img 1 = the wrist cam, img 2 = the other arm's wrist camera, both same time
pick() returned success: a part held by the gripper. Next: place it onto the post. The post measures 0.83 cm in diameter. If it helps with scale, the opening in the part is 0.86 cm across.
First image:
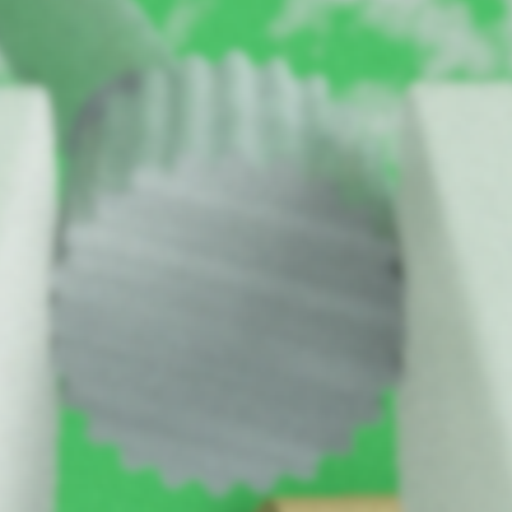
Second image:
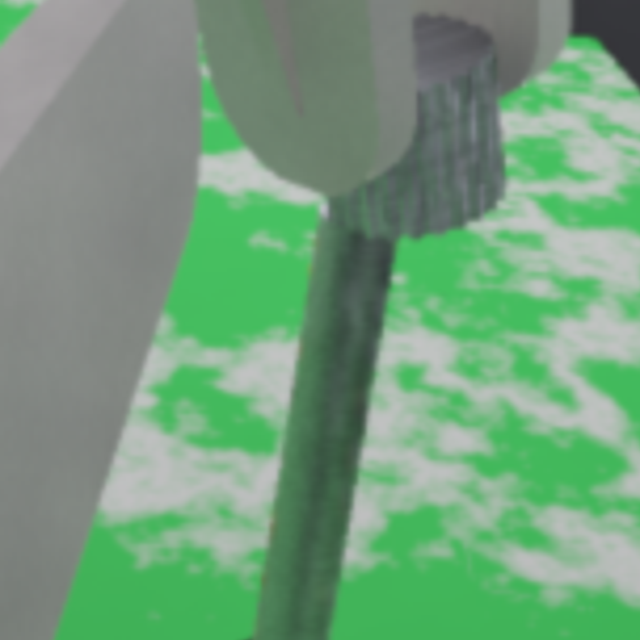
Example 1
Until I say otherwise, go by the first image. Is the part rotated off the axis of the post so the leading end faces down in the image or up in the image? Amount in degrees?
Down, 4.8 degrees

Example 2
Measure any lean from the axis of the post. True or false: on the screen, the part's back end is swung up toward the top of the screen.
True

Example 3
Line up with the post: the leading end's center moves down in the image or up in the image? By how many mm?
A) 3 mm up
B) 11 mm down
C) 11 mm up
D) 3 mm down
A

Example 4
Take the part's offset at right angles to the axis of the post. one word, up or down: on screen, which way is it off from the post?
down

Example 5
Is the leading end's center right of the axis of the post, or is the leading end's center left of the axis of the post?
Right

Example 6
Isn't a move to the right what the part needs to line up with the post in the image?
No

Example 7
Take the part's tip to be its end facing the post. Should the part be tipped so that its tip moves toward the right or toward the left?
Its tip should move toward the left.
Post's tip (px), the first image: (142, 141)
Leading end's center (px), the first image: (226, 213)
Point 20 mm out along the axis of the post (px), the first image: (255, 306)
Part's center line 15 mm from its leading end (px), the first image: (226, 321)
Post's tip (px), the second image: (360, 214)
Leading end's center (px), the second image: (416, 193)
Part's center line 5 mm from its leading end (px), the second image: (411, 149)
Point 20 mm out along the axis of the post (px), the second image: (392, 21)
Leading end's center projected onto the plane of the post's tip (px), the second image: (412, 220)
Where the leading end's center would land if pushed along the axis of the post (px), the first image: (210, 192)
